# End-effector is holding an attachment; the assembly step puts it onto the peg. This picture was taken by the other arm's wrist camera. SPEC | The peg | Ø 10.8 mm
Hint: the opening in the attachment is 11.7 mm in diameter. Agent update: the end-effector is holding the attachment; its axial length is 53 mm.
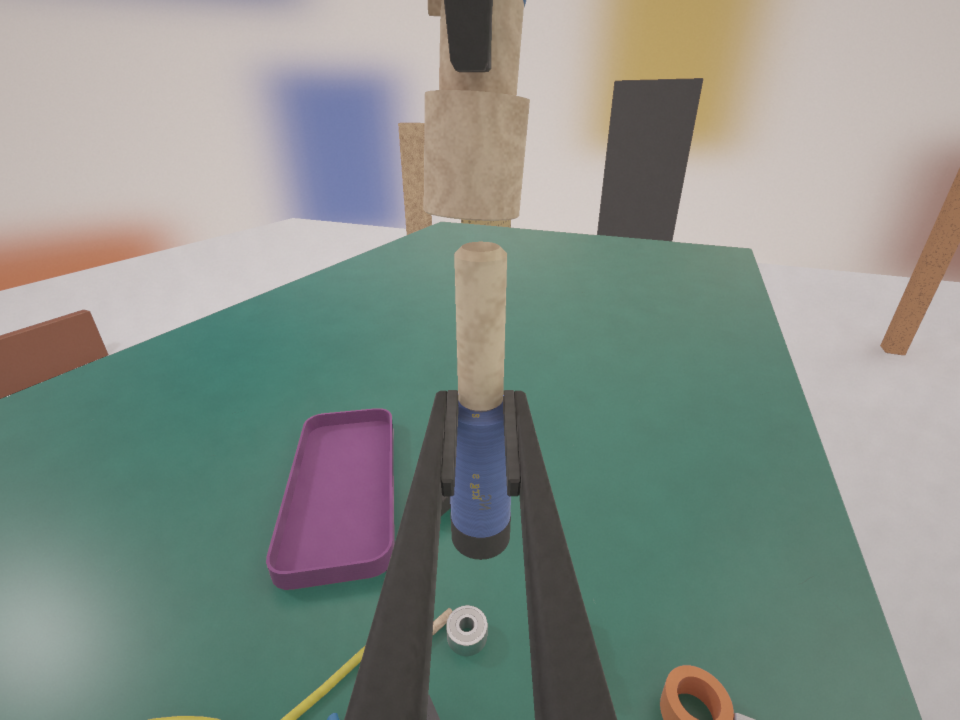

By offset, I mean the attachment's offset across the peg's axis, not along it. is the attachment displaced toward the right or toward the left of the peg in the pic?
toward the left
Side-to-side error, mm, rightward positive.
-2 mm
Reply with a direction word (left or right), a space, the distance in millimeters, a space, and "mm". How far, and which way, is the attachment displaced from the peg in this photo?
left 2 mm
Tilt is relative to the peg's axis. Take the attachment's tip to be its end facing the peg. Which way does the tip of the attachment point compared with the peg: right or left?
Left
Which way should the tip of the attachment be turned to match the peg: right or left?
Right
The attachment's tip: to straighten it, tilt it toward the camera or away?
Away, by 4.1°.
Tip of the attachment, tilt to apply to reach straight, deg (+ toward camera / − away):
-4.1°
